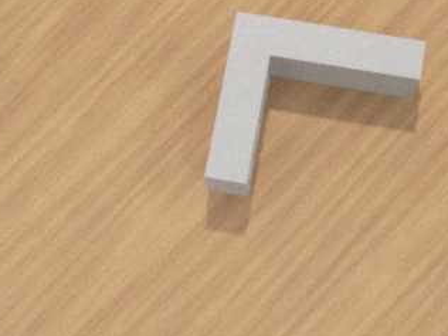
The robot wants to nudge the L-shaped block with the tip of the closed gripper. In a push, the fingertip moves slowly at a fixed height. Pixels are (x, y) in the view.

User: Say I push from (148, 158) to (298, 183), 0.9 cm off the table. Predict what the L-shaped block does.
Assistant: It slides, and turns counterclockwise by about 40° (seen from above).
